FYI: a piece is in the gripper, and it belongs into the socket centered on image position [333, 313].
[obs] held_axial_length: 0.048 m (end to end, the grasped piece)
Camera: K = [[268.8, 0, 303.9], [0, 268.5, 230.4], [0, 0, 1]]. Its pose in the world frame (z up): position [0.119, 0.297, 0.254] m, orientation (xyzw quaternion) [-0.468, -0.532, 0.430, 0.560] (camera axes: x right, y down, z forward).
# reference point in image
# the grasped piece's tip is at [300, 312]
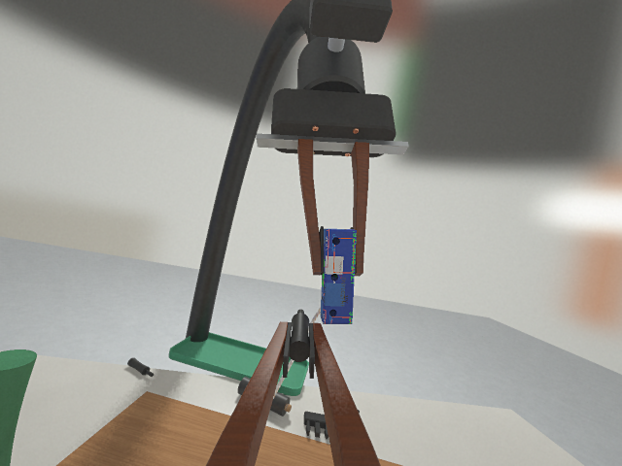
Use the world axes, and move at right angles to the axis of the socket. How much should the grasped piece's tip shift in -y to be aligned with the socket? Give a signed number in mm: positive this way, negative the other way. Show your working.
Move right ≈ 21.0 mm, along [0.01, 0.88, 0.47]
Move away from the camera ≈ 7.5 mm, along [-0.03, 0.47, -0.88]
y: 21.0 × 0.88 + 7.5 × 0.47 = 22.0 mm
=> -22.0
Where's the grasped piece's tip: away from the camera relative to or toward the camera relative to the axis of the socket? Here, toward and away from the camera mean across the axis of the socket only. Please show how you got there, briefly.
Tip at [300, 312], socket at [333, 313]
Gap along the axis ≈ 0.4 mm
Pushed straight in, it lands at [300, 312]
Its miss has a component of 10.8 px toward the camera
Scale that way ≈ 1.43 px/mm
Offset = 10.8 / 1.43 = 7.6 mm
=> toward
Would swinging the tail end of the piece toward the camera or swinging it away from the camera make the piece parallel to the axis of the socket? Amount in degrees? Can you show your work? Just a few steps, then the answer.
If it were straight, the piece would be seen about 20° from end-on
It's seen about 23° from end-on
Its tail end leans 23 - 20 = 3° away from the camera, so its tip points toward the camera
=> 3 deg toward
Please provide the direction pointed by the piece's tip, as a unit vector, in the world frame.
[-0.99, 0.05, 0.11]
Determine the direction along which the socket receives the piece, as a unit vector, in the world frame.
[-1.00, 0.00, 0.03]
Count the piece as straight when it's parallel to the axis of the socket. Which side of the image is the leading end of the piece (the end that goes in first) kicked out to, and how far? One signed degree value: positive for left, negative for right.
-4°
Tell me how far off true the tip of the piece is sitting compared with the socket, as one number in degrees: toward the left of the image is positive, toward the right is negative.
-4°
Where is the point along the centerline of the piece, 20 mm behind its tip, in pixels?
[300, 325]
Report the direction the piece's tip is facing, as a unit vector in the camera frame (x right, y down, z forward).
[0.00, -0.11, 0.99]
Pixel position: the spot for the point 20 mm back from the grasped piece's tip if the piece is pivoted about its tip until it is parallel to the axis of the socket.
[302, 323]
